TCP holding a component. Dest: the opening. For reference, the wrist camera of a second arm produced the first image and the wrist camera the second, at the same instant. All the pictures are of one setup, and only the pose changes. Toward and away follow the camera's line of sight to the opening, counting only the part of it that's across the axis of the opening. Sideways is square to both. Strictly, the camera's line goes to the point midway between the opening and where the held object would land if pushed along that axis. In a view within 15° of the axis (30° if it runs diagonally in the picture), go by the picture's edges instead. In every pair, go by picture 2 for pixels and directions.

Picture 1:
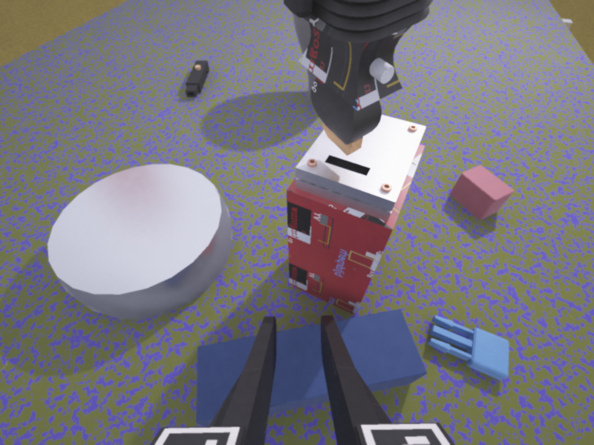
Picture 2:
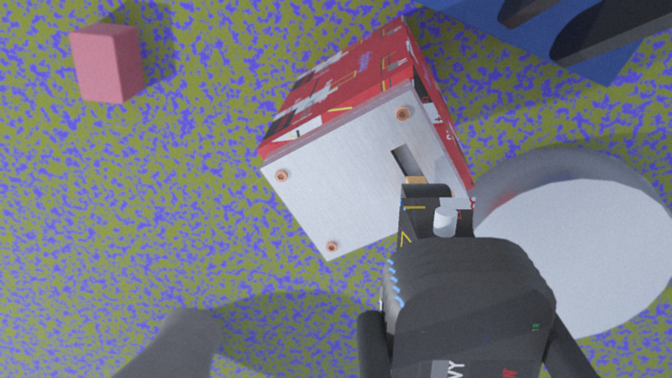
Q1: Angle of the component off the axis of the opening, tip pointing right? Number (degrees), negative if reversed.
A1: -7
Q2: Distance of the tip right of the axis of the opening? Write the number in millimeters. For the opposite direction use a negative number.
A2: -1
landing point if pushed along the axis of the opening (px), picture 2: [409, 187]
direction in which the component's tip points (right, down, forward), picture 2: [-0.01, -0.44, 0.90]

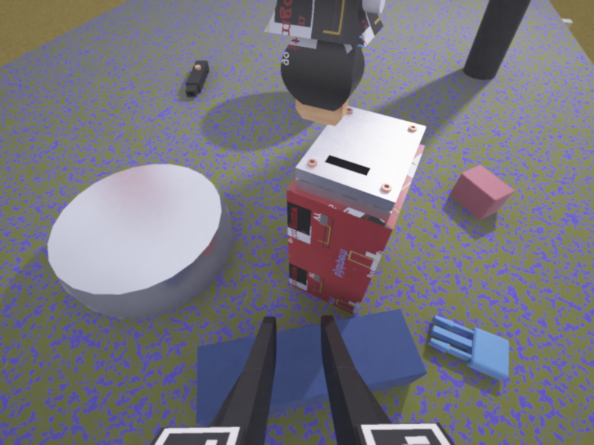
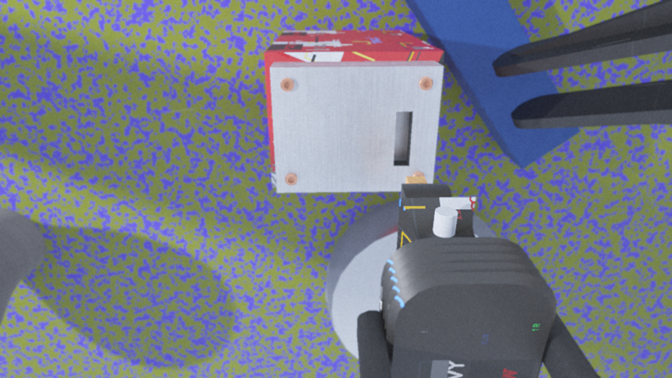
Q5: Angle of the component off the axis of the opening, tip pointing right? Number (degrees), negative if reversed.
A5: 2
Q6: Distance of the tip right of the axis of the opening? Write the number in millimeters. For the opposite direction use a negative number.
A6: -6
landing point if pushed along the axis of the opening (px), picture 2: [401, 177]
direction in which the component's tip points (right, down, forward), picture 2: [-0.01, -0.44, 0.90]

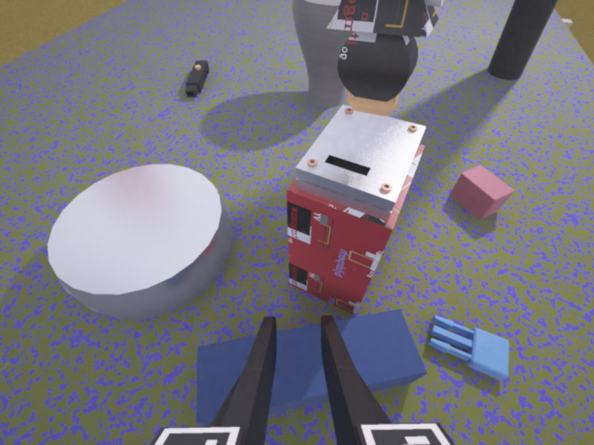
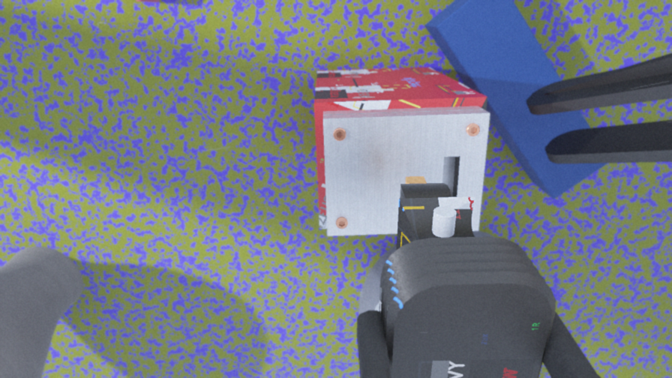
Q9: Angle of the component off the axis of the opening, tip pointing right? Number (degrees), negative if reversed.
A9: 3
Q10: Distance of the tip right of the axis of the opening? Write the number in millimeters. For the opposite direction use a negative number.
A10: -14
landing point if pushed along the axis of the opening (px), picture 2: [402, 180]
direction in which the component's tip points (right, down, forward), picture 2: [-0.01, -0.44, 0.90]
